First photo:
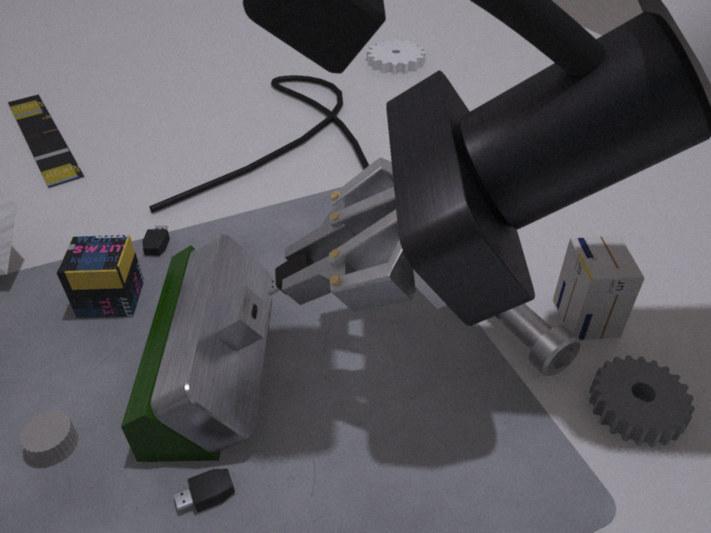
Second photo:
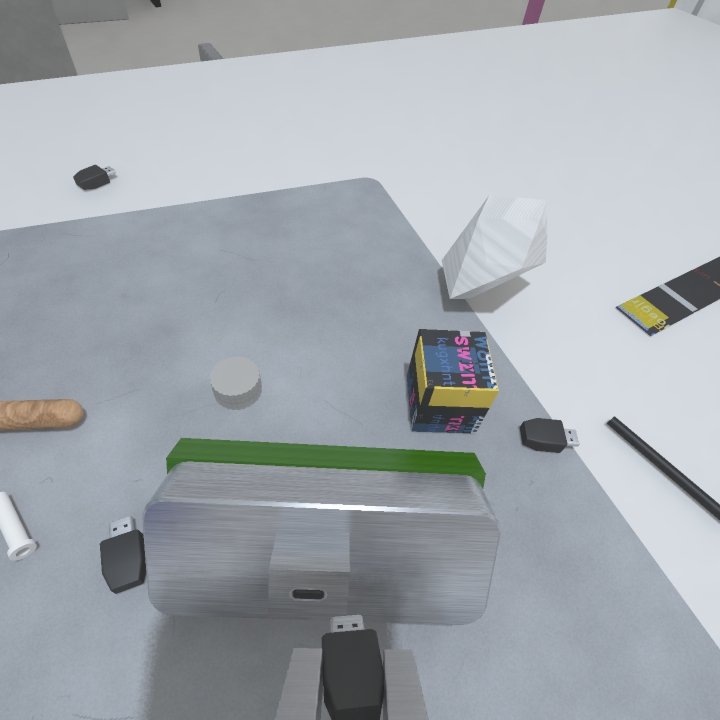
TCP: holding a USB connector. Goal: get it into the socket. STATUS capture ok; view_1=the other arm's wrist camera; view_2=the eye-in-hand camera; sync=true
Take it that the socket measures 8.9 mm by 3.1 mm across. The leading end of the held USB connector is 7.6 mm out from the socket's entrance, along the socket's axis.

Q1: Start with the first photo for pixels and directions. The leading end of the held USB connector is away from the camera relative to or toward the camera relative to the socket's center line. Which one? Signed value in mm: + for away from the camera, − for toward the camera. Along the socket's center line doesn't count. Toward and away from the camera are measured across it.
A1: 8.2
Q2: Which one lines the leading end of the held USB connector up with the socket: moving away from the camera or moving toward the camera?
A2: toward
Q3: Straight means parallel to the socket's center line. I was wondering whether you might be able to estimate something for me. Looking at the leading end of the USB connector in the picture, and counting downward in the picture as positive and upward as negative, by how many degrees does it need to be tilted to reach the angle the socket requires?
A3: -3°
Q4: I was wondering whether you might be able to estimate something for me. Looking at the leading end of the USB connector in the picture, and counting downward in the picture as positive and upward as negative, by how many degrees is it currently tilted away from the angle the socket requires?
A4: +3°
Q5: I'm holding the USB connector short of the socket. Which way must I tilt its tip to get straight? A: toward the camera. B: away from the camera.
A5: B
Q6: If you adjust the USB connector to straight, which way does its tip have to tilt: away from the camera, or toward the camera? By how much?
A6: Away from the camera, 5 degrees
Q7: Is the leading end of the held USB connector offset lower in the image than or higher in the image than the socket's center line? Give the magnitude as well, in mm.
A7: 6.0 mm higher
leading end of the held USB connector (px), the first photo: (269, 289)
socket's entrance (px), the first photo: (254, 311)
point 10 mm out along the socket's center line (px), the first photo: (271, 302)
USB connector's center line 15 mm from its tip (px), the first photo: (294, 273)
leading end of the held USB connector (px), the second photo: (346, 618)
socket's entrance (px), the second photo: (308, 594)
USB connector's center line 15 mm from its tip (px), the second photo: (352, 674)
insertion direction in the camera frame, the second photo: [-0.03, -0.30, 0.95]
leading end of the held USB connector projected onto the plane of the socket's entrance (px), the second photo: (346, 595)
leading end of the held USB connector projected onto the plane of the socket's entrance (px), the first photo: (256, 295)
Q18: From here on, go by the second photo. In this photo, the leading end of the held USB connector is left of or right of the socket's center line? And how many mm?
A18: 10.2 mm right
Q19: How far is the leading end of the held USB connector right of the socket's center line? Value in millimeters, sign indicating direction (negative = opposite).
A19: 10.2
